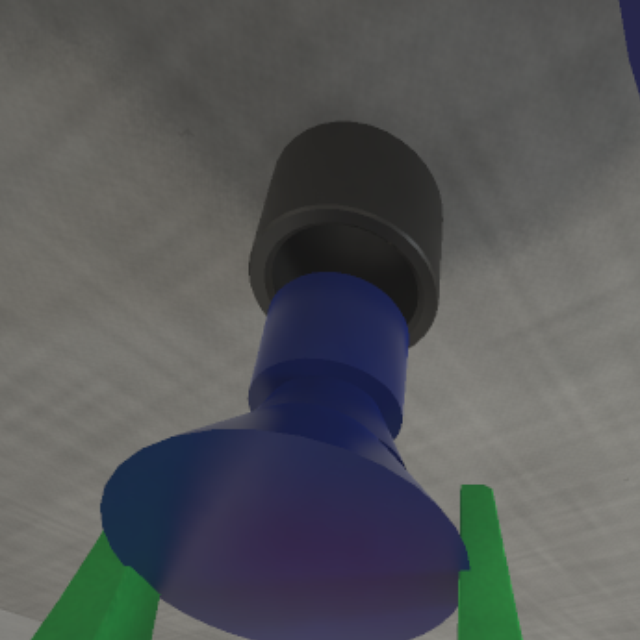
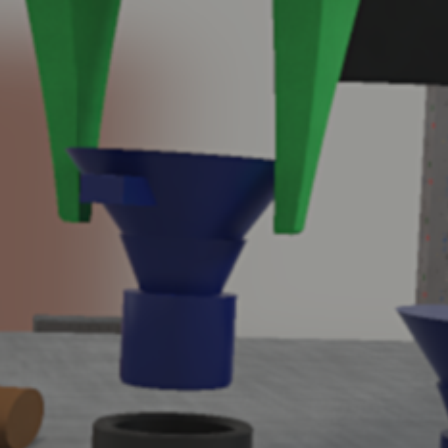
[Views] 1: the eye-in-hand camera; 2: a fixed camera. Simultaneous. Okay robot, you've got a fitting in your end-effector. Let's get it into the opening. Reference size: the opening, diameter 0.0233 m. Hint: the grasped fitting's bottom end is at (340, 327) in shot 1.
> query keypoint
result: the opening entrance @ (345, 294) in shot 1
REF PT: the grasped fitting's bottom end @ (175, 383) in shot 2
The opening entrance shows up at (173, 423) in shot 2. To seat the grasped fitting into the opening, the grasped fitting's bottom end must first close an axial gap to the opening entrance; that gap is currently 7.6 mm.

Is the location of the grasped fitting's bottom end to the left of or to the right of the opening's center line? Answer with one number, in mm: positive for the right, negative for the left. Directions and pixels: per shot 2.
0.0
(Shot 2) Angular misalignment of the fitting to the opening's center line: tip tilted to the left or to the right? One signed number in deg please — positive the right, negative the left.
0
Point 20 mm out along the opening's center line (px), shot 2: (179, 317)
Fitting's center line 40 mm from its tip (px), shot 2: (187, 172)
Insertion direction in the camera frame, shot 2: [-0.05, 1.00, -0.01]
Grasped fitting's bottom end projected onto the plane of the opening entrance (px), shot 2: (173, 423)
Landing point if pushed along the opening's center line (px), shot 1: (345, 294)
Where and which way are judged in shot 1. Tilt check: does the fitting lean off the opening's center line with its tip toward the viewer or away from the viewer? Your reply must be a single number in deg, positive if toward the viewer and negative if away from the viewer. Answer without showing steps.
0
